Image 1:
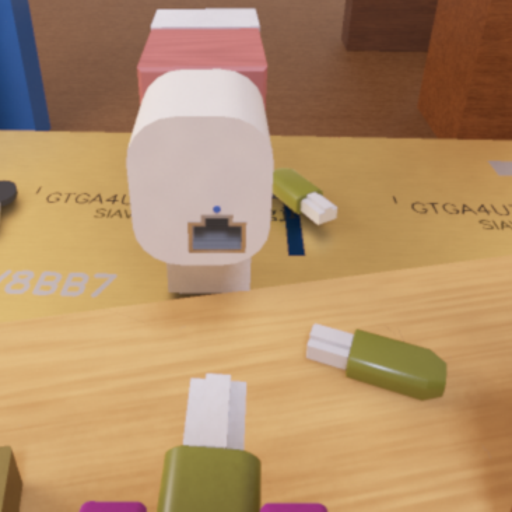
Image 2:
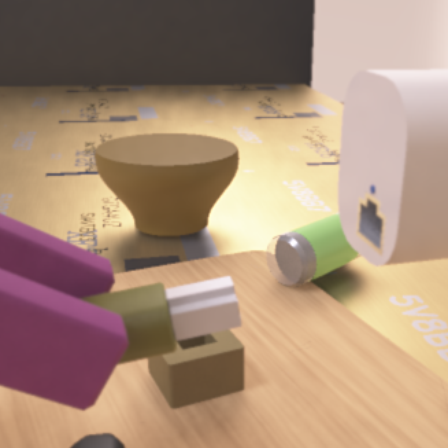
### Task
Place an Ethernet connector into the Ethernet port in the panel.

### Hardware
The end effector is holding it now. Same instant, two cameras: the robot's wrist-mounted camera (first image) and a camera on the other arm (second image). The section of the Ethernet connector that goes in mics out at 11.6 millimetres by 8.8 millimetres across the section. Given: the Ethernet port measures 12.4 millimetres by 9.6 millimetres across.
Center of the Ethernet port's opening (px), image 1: [217, 237]
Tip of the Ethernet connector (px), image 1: [218, 387]
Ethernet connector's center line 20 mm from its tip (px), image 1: [210, 488]
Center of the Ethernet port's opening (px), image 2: [370, 225]
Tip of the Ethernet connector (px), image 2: [235, 301]
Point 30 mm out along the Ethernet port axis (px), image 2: [245, 236]
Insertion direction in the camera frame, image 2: [0.95, -0.11, 0.30]
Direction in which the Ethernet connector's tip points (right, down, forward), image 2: [0.96, -0.21, 0.17]
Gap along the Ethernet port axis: 32.4 mm
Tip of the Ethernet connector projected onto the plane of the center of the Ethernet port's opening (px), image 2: [365, 286]
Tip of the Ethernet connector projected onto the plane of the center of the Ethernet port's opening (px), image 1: [218, 284]

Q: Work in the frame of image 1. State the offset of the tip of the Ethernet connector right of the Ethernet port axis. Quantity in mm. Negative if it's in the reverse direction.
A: 0.4

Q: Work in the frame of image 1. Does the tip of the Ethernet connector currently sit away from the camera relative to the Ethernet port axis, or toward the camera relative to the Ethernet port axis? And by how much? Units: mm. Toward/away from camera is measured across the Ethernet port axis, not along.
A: Away, 15.4 mm

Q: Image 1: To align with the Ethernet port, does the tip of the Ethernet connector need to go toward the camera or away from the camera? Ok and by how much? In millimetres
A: Toward, 15.4 mm

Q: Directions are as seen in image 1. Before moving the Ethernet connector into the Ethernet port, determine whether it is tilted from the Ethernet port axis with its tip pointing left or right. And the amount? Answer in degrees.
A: Right, 4°

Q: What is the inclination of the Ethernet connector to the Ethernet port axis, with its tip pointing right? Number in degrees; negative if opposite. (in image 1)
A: 4

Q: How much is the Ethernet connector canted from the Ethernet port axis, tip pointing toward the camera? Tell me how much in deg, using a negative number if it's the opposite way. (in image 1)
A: 8
